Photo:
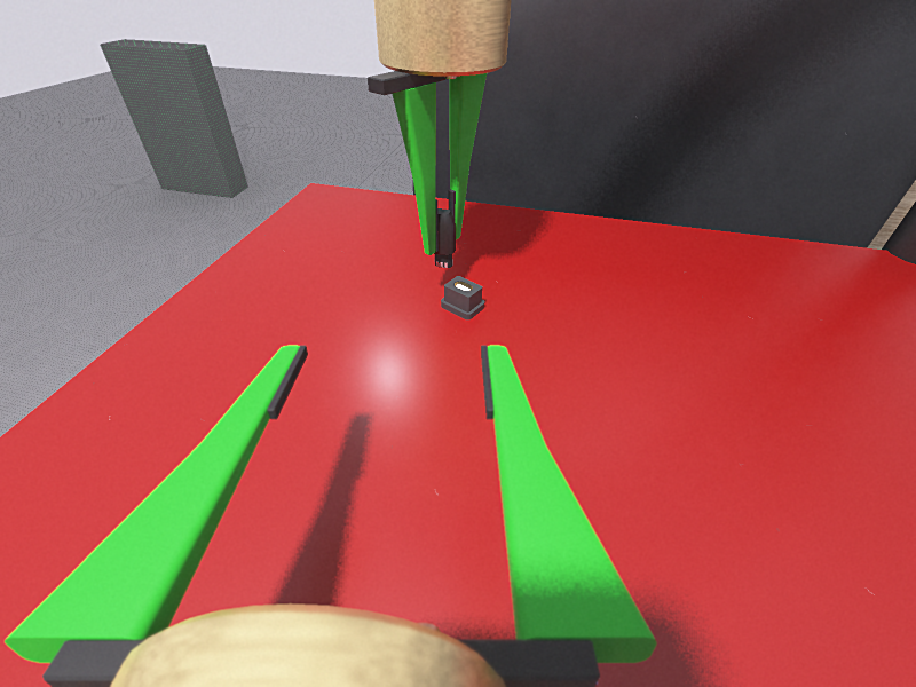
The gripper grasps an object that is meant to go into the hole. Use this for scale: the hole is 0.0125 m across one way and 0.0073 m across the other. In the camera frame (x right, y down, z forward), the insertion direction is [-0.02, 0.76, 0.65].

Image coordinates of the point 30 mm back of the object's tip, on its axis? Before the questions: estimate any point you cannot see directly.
[442, 222]
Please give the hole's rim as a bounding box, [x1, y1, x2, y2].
[454, 281, 472, 291]
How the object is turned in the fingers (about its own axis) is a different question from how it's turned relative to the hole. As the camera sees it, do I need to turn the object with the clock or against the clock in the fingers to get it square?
with
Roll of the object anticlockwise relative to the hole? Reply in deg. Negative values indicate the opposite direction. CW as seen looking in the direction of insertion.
23
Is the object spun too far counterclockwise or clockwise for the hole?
Counterclockwise
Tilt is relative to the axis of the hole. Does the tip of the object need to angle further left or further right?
Further left
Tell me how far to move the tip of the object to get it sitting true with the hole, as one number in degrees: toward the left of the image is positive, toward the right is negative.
2°
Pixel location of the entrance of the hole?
[463, 286]
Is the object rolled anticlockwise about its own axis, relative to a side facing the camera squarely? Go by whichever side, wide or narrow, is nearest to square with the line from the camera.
No
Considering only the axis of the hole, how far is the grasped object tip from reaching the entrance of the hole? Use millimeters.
3.4 mm
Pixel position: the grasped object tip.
[443, 265]
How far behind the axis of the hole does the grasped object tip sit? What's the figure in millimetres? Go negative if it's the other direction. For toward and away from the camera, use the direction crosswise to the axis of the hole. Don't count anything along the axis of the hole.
18.5
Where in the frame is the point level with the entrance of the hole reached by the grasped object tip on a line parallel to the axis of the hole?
[443, 269]
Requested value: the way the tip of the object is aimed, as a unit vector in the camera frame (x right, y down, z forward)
[0.02, 0.77, 0.64]
